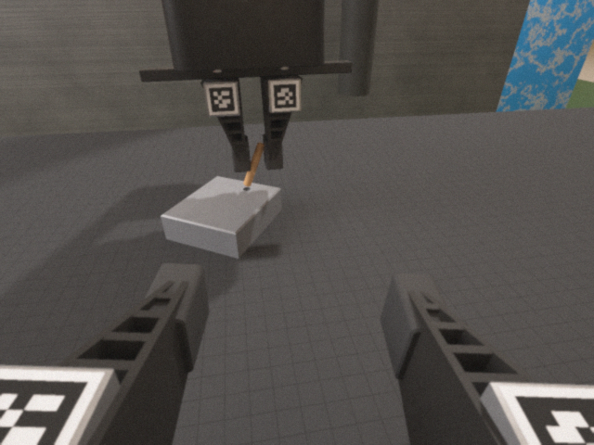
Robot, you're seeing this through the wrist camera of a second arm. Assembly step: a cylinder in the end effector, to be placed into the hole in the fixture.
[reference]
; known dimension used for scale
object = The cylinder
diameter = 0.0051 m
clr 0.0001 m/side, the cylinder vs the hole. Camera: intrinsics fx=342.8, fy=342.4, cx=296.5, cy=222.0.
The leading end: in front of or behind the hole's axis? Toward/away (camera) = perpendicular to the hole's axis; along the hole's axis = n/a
In front
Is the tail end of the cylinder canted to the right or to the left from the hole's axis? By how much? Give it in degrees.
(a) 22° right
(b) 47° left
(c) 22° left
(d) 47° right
a
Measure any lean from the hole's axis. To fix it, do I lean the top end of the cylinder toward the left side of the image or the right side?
Left side
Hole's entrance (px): (246, 188)
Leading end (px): (246, 185)
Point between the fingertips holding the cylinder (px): (258, 166)
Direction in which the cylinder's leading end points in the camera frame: [-0.37, 0.80, 0.47]
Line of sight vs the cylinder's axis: 65°
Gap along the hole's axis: 4.1 mm
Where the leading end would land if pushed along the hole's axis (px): (247, 190)
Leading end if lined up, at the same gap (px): (246, 183)
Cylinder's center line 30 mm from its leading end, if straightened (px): (242, 141)
